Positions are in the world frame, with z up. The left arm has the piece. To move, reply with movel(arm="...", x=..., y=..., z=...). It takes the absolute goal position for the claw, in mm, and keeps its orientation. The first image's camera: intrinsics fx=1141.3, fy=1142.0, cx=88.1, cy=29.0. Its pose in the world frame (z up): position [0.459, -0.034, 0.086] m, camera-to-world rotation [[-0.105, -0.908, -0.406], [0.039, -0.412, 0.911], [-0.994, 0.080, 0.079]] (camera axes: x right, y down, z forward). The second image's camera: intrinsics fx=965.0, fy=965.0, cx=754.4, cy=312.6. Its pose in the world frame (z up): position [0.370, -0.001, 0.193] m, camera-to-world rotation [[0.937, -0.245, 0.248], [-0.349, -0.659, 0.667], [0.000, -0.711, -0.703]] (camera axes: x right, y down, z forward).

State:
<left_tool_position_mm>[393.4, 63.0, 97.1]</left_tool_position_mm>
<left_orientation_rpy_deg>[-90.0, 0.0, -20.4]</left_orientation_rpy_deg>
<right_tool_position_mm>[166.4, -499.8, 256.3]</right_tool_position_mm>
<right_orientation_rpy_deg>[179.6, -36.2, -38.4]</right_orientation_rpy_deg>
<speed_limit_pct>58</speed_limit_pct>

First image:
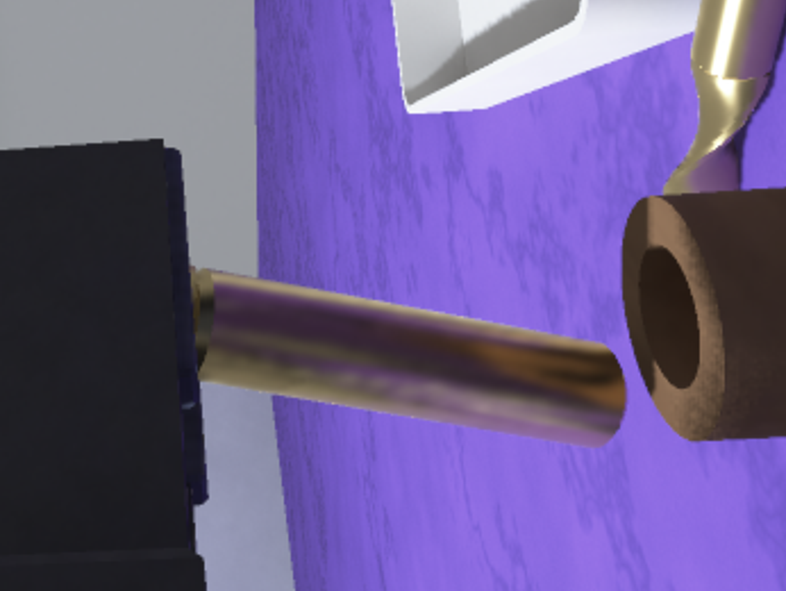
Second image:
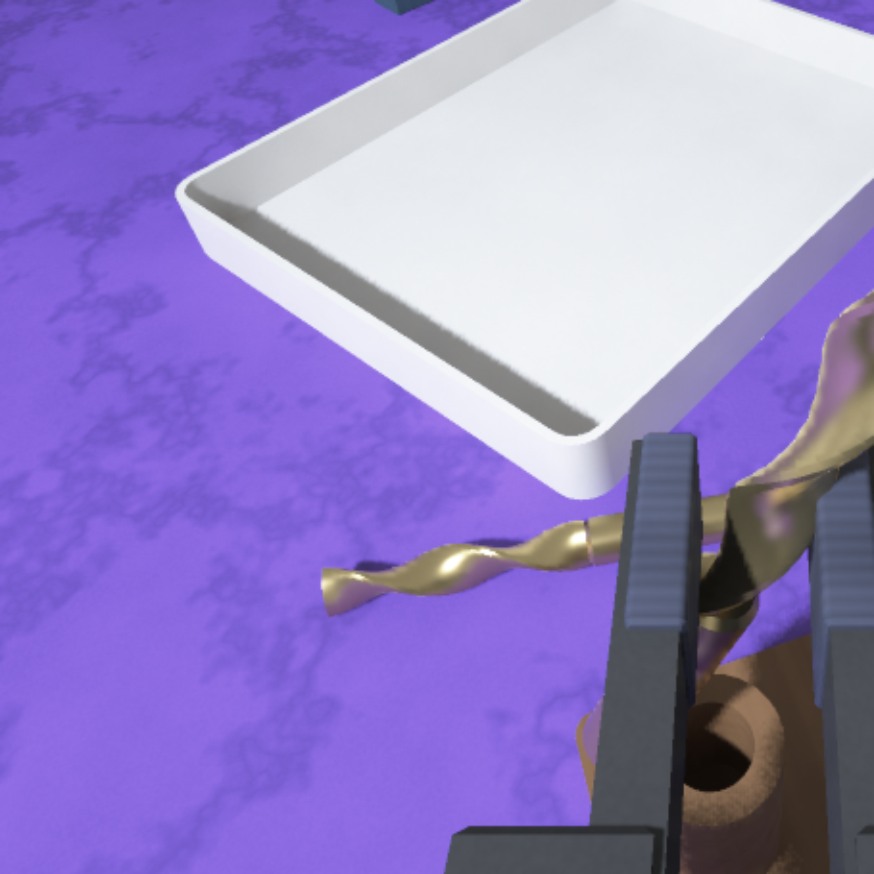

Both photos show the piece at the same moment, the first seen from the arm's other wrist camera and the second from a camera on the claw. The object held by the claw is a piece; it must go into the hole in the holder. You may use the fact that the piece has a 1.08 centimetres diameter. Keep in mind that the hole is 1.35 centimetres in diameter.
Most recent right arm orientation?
[179.6, -36.2, -38.4]
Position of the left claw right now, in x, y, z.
[393.4, 63.0, 97.1]
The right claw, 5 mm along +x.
movel(arm="right", x=171.4, y=-499.8, z=256.3)
